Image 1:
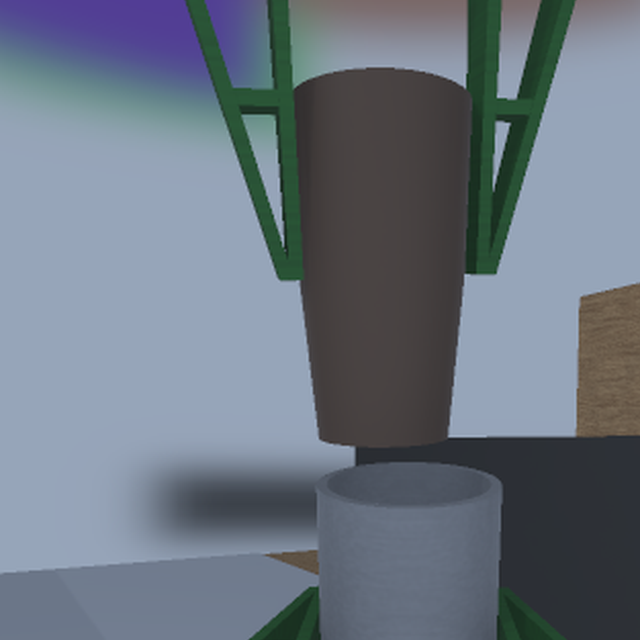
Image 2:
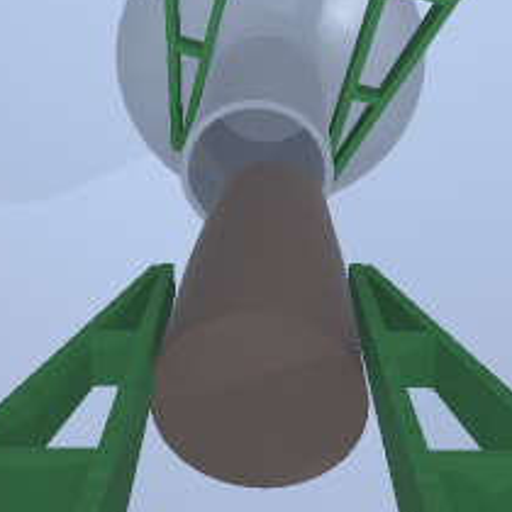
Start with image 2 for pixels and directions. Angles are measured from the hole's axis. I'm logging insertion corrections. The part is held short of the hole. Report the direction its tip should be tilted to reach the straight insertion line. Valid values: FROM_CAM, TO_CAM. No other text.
FROM_CAM

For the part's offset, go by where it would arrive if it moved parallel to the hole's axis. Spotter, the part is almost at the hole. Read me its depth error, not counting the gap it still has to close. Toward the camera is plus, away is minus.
-4.1 mm

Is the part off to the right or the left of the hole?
It's off to the right.

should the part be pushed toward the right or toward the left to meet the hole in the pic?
toward the left

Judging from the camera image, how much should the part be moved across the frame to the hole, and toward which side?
2.7 mm toward the left
